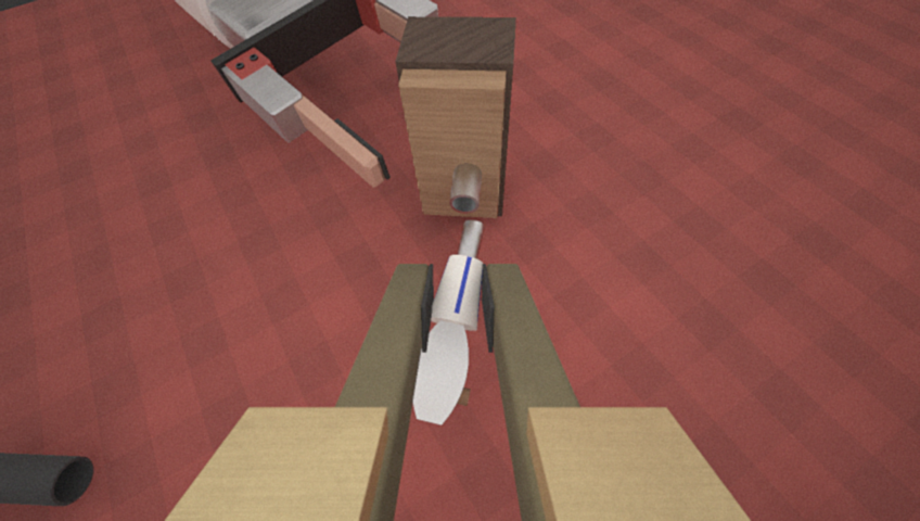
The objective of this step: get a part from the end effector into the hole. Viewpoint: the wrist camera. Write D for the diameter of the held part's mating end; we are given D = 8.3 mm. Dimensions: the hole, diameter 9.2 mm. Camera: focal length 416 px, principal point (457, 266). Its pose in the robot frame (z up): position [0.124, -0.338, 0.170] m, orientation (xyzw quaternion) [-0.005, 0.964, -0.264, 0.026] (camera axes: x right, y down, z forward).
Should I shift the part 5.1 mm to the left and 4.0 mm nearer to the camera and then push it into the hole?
No. Tilt the part's rear end 6° to the right and 14° nearer to the camera, pivoting on its tip. Then make that move, and push it straight in.
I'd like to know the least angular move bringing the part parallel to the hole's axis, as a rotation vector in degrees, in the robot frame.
[14, -1, 8]
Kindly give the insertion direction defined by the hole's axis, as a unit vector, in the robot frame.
[-0.08, -1.00, 0.00]
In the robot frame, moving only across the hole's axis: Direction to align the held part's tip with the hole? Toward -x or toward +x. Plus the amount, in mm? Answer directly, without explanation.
4.7 mm +x
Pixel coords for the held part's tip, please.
(474, 224)
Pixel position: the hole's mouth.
(464, 204)
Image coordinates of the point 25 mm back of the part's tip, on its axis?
(461, 284)
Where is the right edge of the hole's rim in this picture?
(475, 205)
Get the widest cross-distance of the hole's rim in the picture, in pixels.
23
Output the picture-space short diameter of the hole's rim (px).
15
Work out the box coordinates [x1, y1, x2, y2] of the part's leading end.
[465, 220, 484, 228]
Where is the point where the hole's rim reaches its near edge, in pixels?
(464, 196)
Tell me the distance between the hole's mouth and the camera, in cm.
16.6 cm
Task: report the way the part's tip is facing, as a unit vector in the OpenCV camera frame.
[0.22, -0.94, 0.27]
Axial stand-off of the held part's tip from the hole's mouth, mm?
6.3 mm
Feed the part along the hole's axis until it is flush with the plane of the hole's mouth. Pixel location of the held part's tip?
(476, 211)
